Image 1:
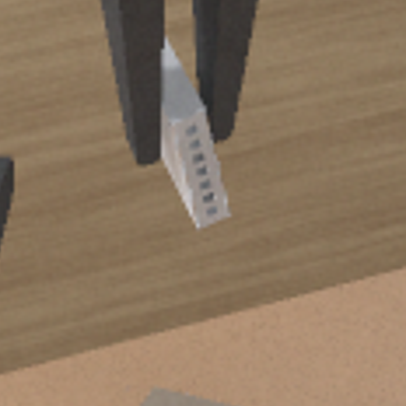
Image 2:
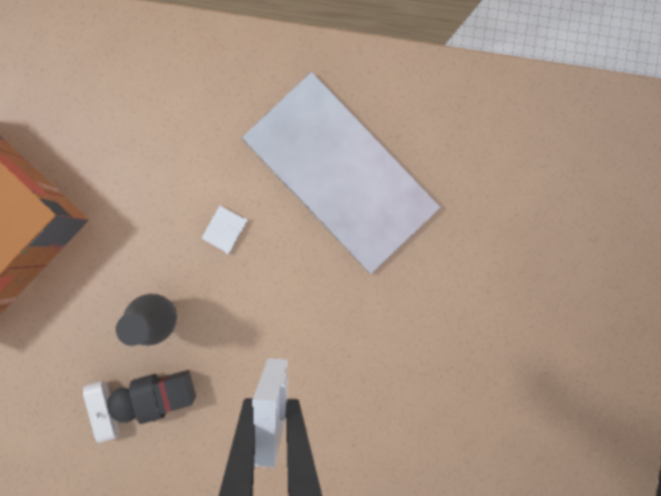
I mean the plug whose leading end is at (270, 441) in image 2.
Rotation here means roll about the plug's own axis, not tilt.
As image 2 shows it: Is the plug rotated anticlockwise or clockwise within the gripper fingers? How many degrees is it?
clockwise, 8.1 deg
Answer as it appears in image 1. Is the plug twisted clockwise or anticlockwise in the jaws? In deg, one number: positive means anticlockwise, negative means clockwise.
8.1
